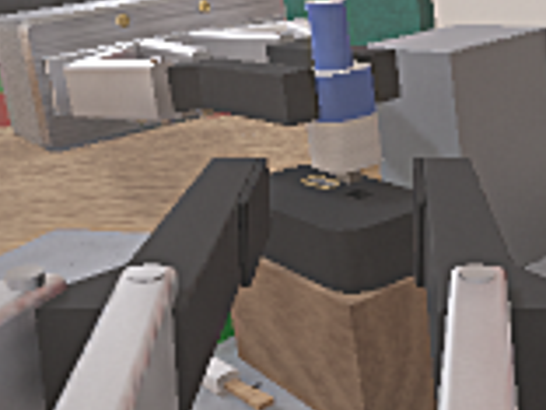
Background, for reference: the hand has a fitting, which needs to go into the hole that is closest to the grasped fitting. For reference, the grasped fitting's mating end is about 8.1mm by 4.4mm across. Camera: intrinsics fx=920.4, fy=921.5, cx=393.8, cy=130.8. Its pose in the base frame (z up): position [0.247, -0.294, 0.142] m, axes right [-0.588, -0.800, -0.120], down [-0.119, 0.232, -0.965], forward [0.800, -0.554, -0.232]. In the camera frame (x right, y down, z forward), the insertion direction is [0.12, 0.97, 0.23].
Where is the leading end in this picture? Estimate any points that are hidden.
(349, 179)
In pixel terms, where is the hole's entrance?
(359, 194)
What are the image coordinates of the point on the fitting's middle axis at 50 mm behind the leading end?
(327, 14)
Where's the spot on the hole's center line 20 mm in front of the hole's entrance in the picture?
(350, 129)
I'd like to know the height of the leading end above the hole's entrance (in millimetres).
3.9 mm
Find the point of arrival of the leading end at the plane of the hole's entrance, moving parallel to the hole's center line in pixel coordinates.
(350, 192)
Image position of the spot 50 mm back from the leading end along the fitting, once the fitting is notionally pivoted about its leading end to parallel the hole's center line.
(326, 14)
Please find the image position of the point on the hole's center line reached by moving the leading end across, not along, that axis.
(357, 181)
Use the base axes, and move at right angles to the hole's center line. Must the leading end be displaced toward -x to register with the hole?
yes
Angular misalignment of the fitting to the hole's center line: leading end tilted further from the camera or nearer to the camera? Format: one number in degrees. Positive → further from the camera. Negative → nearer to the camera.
0
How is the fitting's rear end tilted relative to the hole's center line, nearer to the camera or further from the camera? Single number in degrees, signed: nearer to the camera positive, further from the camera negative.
0
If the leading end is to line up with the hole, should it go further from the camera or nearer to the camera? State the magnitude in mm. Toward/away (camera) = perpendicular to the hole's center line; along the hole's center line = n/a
Unclear from this view: somewhere between 16.0 mm nearer and 1.0 mm nearer. I'd look again from closer, or from another side.
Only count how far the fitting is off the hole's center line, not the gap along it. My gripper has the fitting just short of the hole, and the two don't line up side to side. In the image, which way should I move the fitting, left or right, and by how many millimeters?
Right, 2.5 mm
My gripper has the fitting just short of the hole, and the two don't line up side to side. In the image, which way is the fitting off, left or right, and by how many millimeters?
Left, 2.5 mm
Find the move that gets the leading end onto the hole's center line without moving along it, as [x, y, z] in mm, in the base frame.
[-4.1, -0.4, 0.0]
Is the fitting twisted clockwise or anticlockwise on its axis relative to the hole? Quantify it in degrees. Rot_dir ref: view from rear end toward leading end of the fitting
Hard to tell from this view: probably between 17° clockwise and 43° anticlockwise. I'd look again from closer, or from another side.
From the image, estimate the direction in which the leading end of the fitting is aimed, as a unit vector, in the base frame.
[0.00, 0.00, -1.00]
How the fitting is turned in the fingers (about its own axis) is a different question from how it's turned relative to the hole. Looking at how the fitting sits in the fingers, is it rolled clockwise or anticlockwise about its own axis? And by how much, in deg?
Can't tell exactly from this view: somewhere between 42° clockwise and 19° anticlockwise. A closer look or another angle would help.
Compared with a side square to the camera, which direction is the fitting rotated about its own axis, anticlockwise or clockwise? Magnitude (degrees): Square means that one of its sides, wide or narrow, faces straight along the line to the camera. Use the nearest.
Unclear from this view: somewhere between 1° anticlockwise and 62° anticlockwise. A closer look or another angle would help.
